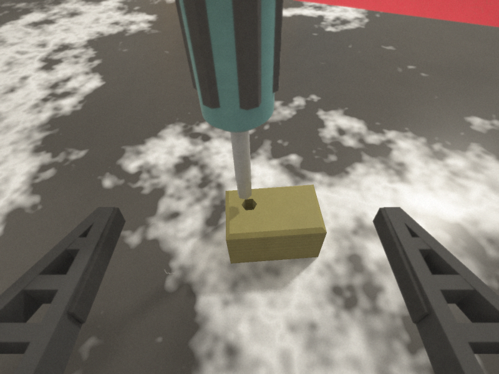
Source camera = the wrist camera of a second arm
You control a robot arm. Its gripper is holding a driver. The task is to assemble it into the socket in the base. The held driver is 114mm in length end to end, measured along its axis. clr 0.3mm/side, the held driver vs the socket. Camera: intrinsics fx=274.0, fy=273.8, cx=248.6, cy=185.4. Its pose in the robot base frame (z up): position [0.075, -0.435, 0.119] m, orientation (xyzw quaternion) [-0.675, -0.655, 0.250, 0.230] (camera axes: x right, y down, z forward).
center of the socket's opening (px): (249, 204)
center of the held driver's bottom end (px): (244, 194)
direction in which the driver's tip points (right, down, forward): [0.04, 0.64, 0.77]
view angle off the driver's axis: 38°
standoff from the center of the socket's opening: 6.1 mm
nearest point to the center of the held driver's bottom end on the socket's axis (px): (248, 195)
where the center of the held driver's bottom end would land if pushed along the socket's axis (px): (245, 203)
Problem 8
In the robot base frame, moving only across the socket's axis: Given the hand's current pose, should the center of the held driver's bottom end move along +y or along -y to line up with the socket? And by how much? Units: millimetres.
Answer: 1.6 mm +y
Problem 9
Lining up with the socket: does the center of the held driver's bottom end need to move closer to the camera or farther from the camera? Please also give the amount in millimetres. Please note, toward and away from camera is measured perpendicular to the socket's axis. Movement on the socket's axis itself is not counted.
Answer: 0.8 mm closer
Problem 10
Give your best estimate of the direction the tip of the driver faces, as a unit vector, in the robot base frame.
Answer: [0.00, 0.00, -1.00]
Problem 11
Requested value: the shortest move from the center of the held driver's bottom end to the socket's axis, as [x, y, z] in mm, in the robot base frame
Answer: [0.7, 1.6, 0.0]
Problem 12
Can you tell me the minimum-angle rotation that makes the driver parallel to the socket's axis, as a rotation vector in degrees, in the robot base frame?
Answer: [0, 0, 0]
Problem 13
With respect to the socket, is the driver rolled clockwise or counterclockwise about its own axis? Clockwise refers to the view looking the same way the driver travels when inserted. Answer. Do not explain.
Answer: clockwise
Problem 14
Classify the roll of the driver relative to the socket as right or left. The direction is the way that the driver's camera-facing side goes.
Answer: left
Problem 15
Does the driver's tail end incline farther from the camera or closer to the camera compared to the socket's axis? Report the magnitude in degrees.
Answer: 0°
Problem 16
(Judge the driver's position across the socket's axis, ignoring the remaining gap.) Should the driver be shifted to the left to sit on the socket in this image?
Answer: No
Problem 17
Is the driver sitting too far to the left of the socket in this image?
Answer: Yes
